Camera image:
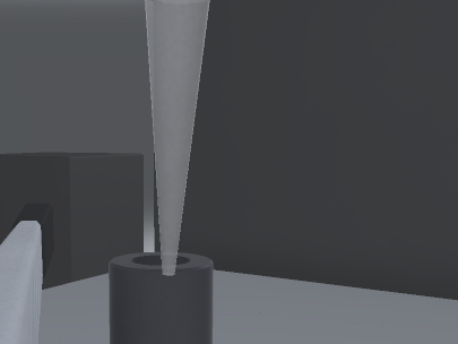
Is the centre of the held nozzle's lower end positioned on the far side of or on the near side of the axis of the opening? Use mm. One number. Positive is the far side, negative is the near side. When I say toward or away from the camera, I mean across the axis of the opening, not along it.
-12.2

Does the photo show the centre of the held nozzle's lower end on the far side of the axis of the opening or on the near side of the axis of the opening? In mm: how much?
Near side, 12.2 mm

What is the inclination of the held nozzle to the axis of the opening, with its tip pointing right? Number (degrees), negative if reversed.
-2

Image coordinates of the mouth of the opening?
x=160, y=260

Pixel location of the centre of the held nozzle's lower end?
x=168, y=274

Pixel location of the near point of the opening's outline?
x=160, y=265

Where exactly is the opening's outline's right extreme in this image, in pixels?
x=190, y=260

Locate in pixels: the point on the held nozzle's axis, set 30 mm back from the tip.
x=175, y=51

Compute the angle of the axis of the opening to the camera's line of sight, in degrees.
80°

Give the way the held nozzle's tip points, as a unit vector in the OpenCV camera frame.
[-0.02, 0.99, 0.16]

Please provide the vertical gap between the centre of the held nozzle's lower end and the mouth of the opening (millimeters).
0.2 mm

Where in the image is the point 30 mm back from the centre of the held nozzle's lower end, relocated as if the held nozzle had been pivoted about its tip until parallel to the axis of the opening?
x=168, y=51

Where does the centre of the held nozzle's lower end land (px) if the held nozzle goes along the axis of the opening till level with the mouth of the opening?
x=168, y=275
